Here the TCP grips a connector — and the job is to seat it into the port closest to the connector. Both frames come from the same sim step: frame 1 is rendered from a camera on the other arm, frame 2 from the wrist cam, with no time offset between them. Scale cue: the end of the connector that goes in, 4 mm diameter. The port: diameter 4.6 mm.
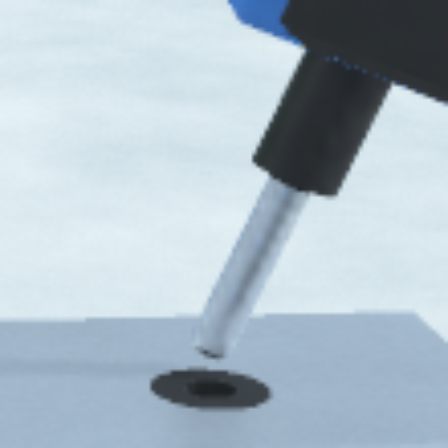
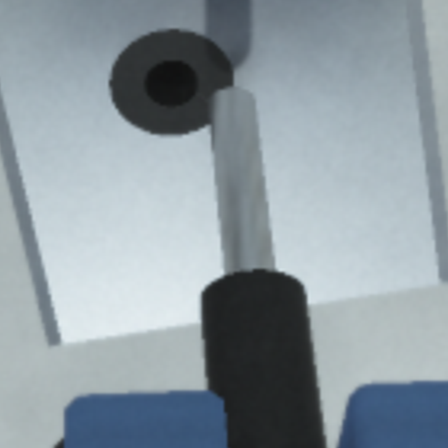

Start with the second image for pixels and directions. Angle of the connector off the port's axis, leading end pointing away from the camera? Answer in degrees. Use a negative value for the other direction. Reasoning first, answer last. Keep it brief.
Leading end at (230, 95)
20 mm back along its center line: (255, 321)
If it were straight, that would be at (255, 254)
The difference has a component of 79.4 px farther from the camera
At about 10.97 px/mm, that's 79.4 / 10.97 = 7.2 mm
Its back end leans asin(7.2 / 20) = 21° that way, so its leading end points closer to the camera
Final answer: -21
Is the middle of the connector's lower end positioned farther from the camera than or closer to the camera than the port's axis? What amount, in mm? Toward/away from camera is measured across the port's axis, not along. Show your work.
The second image: leading end at (230, 95), port at (171, 83)
The first image: leading end at (207, 352), port at (210, 389)
Let g be the gap along the axis, d the offset away from the second image's camera, and s the offset to the right in the second image
s ≈ 4.8 mm
In the second image it looks 1.5 mm out along the axis: 0.55 g + 0.83 d - 0.03 s = 1.5
In the first image it looks 3.4 mm out along the axis: 0.94 g + 0.08 d + 0.32 s = 3.4
Solving: g = 1.9 mm, d = 0.7 mm
Final answer: 0.7 mm farther
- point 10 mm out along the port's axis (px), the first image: (217, 284)
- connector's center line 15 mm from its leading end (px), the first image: (279, 206)
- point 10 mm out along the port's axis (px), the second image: (178, 154)
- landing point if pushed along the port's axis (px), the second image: (228, 83)
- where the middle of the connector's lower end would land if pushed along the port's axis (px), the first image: (205, 371)
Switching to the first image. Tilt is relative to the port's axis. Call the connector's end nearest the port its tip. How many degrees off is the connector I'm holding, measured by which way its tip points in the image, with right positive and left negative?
-21°
